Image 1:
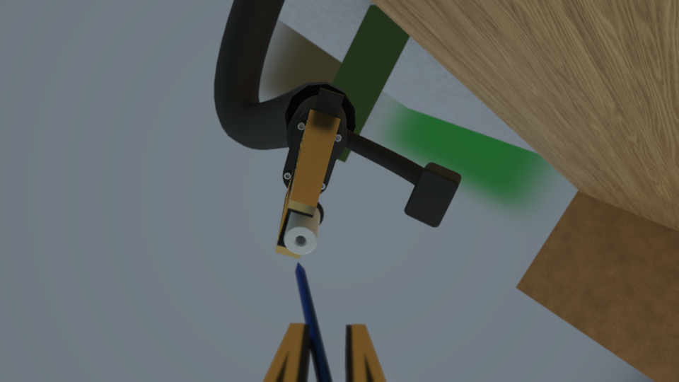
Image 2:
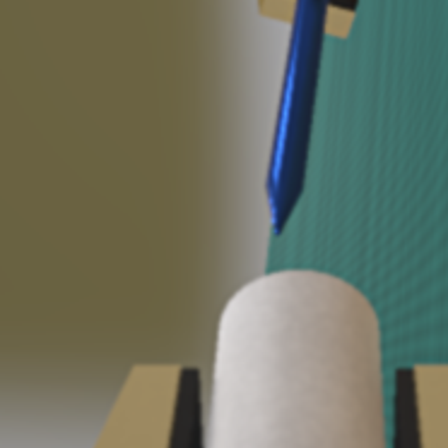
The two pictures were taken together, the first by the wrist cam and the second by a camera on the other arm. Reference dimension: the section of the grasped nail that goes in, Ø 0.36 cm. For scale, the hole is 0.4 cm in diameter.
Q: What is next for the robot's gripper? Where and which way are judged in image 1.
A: Swing the grasped nail's back end 13° left and 4° away from the camera, pivoting on its tip. Shift the grasped nail 0.7 mm left and 2.3 mm towards the camera. Then guide it straight in.
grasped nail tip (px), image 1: (298, 263)
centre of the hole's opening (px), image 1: (300, 240)
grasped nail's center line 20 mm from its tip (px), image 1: (306, 299)
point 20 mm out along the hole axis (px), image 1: (294, 272)
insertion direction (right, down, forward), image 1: [0.01, -0.41, 0.91]
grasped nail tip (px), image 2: (277, 233)
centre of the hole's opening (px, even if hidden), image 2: (299, 330)
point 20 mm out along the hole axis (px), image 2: (303, 184)
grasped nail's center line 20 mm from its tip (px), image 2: (300, 80)
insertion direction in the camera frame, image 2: [0.00, 0.40, -0.92]
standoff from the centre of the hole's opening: 11.2 mm
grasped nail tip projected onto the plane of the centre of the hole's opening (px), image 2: (272, 321)
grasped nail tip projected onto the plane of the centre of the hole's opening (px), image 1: (301, 246)

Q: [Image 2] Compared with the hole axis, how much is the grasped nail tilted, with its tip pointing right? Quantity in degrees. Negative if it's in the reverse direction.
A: -4

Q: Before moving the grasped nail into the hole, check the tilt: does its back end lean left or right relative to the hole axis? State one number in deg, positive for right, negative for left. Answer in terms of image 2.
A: 4
